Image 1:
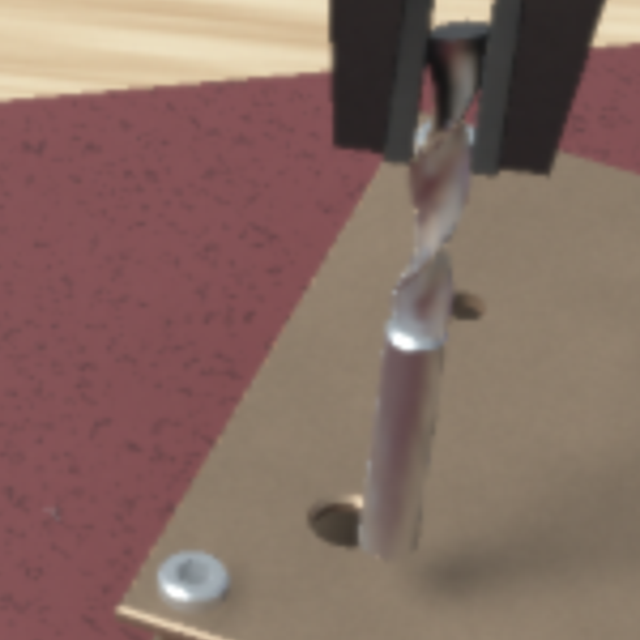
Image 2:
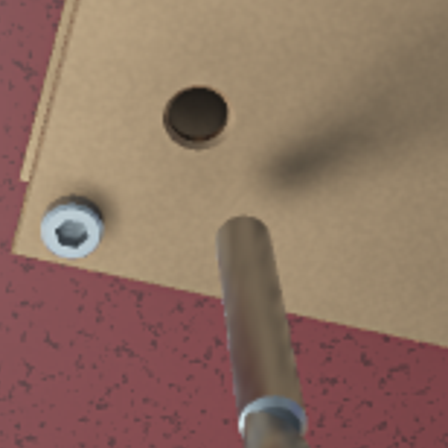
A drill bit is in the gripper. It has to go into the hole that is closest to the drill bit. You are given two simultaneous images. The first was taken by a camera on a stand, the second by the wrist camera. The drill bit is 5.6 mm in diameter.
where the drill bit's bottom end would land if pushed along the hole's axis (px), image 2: [236, 200]
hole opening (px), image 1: [346, 520]
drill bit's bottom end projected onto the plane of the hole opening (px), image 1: [380, 595]
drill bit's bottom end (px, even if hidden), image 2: [242, 236]
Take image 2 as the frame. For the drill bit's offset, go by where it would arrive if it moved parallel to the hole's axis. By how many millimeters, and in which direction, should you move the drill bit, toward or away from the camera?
10.1 mm toward the camera
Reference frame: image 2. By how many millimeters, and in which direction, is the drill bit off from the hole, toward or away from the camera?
10.1 mm away from the camera
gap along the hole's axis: 0.65 cm
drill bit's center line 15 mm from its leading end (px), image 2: [258, 335]
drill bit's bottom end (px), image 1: [387, 544]
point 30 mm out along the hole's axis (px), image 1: [378, 277]
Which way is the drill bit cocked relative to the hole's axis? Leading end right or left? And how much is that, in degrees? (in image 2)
0°
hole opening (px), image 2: [199, 117]
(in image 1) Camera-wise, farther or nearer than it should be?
Nearer
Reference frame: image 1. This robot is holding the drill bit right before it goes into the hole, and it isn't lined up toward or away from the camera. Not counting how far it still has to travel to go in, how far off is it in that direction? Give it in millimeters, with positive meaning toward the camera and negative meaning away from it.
+9.7 mm
